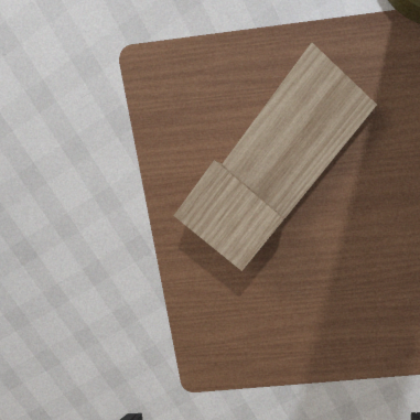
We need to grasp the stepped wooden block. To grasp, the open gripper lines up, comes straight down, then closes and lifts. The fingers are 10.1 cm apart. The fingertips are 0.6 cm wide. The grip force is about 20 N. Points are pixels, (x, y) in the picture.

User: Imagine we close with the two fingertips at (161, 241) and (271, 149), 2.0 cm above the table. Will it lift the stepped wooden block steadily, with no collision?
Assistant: Yes
